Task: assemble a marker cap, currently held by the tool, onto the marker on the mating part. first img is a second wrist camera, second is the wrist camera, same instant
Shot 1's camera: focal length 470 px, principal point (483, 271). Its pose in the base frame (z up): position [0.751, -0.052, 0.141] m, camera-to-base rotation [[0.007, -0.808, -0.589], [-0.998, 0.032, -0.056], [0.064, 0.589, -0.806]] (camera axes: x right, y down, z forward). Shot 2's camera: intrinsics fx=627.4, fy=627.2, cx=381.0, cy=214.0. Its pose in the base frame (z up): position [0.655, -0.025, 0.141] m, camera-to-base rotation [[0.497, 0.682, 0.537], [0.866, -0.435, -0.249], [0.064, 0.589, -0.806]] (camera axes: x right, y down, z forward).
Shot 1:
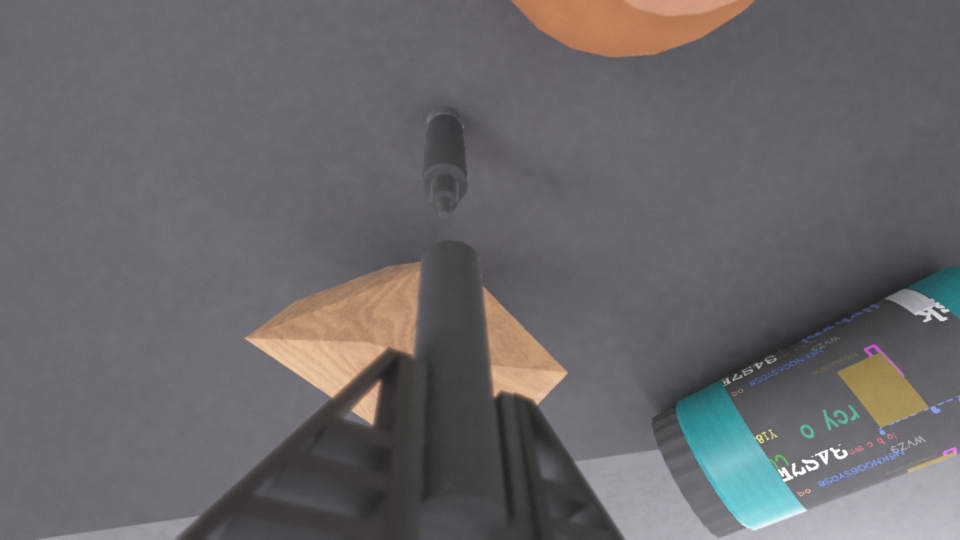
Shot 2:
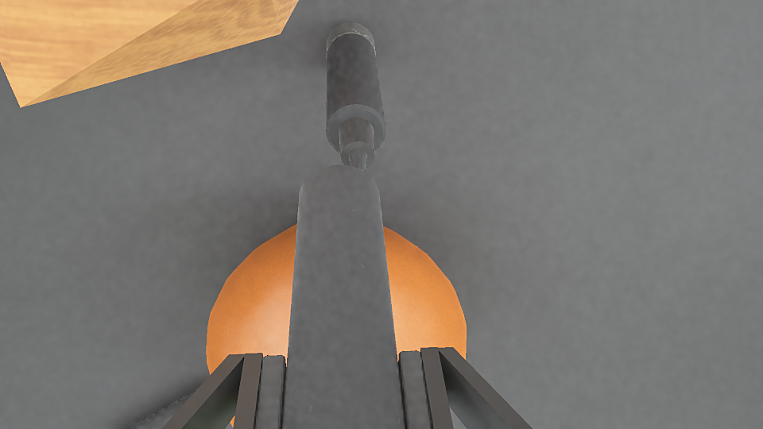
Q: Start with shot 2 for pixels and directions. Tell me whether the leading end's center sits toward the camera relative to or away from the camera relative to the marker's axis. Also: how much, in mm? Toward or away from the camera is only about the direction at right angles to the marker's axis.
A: 3.3 mm toward

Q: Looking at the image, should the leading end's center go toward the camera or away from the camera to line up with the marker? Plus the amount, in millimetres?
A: 3.3 mm away

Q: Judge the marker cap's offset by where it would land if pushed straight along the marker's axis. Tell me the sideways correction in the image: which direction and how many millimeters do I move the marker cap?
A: Right, 3.1 mm

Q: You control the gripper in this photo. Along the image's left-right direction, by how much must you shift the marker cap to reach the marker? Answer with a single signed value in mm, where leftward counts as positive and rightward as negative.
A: -3.1 mm
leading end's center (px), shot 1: (450, 264)
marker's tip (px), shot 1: (444, 215)
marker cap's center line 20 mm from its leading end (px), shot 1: (451, 338)
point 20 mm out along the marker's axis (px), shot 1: (443, 272)
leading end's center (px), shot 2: (339, 198)
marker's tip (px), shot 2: (358, 173)
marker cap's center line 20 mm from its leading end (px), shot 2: (341, 295)
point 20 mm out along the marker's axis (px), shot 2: (364, 253)
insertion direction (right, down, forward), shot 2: [-0.06, -0.59, 0.81]
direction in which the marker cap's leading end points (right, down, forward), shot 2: [-0.06, -0.59, 0.81]
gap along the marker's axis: 11.5 mm
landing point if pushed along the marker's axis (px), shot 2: (338, 156)
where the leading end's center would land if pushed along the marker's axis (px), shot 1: (450, 233)

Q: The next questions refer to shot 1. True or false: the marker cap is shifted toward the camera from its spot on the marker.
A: False

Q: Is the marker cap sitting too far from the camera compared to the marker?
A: Yes
